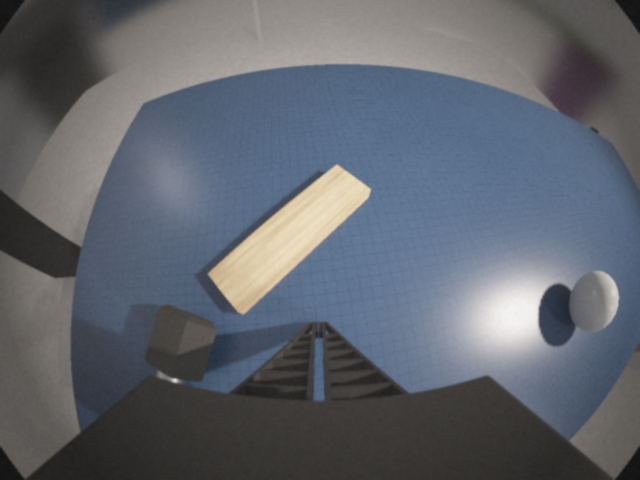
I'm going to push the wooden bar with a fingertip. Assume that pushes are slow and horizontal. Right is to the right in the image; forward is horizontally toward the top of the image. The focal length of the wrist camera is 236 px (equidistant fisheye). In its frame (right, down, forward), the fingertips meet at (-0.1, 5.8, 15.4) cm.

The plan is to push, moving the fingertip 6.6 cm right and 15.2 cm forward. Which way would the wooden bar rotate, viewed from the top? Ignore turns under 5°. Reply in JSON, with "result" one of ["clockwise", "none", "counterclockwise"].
{"result": "none"}

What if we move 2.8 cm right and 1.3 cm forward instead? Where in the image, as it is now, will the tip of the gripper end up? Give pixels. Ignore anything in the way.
(358, 305)

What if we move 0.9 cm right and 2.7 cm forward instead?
(331, 286)
